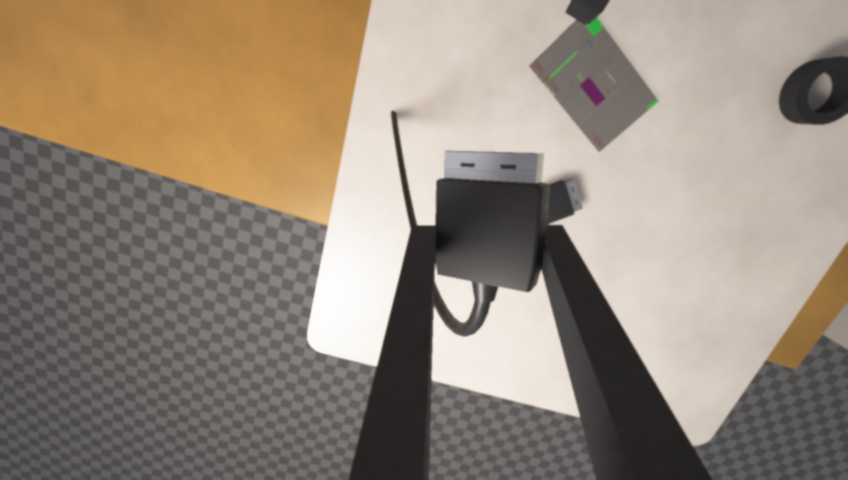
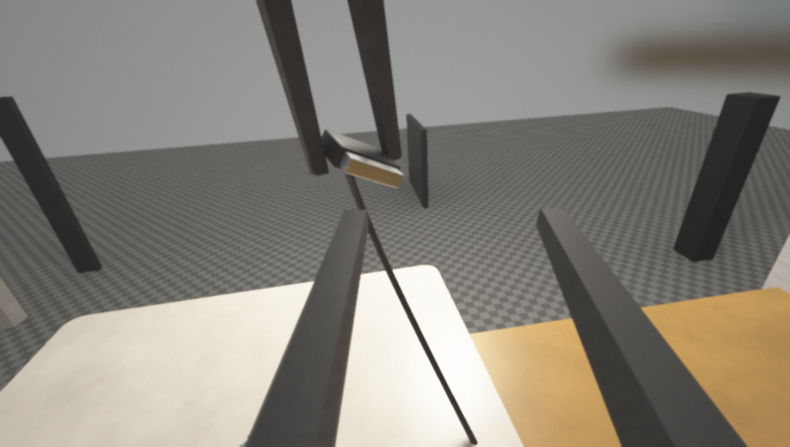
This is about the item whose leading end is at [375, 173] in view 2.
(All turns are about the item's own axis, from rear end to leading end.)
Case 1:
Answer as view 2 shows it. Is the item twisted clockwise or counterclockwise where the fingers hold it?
Clockwise

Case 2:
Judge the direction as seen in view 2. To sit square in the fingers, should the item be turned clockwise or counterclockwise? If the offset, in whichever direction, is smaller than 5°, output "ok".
Counterclockwise

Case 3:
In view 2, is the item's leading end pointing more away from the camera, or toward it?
Toward
